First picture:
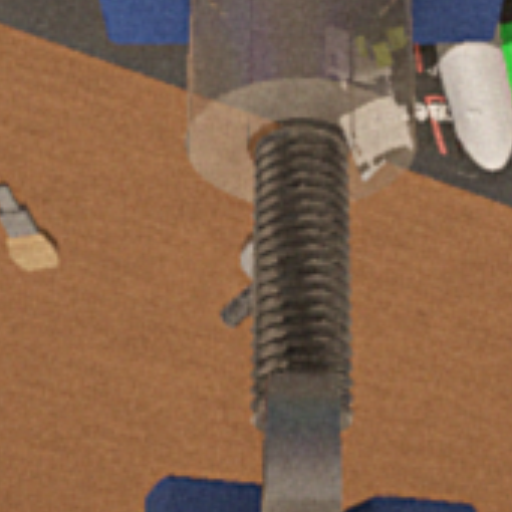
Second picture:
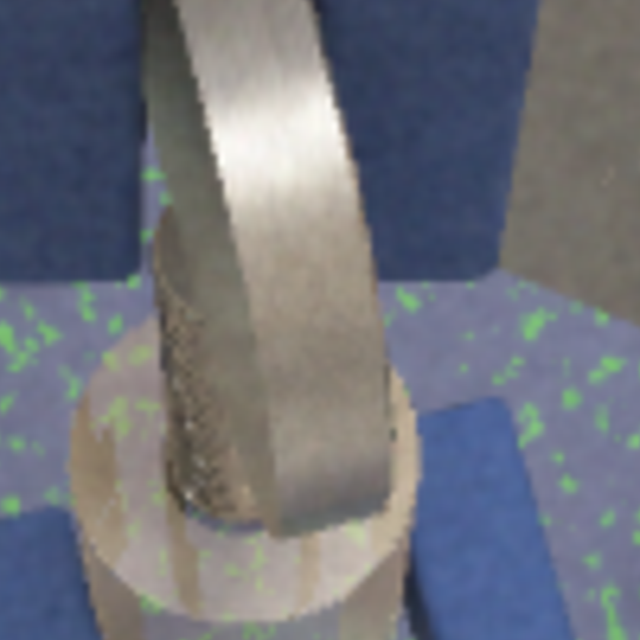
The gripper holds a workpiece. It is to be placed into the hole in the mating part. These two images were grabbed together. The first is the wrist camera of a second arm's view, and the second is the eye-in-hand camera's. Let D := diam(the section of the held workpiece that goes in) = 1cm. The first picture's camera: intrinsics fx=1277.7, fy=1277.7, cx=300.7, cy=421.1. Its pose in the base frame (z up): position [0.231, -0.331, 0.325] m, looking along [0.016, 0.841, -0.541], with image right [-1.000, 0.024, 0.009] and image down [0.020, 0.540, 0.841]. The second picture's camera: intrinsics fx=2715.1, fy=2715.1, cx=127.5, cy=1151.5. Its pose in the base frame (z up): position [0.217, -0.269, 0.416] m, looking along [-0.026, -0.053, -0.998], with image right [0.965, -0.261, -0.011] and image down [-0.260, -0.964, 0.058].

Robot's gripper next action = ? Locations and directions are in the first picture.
It's lined up and straight, so slide it straight in.
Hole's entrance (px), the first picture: (301, 148)
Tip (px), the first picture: (301, 149)
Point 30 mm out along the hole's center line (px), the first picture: (301, 420)
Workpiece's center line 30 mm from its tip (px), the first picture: (302, 422)
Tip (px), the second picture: (243, 455)
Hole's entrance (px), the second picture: (243, 456)
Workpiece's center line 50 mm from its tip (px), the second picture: (231, 54)
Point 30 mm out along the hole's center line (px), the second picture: (239, 247)
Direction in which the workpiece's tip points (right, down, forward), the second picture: [0.05, 0.14, 0.99]
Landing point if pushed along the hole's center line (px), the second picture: (243, 456)
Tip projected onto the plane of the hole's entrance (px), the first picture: (301, 148)
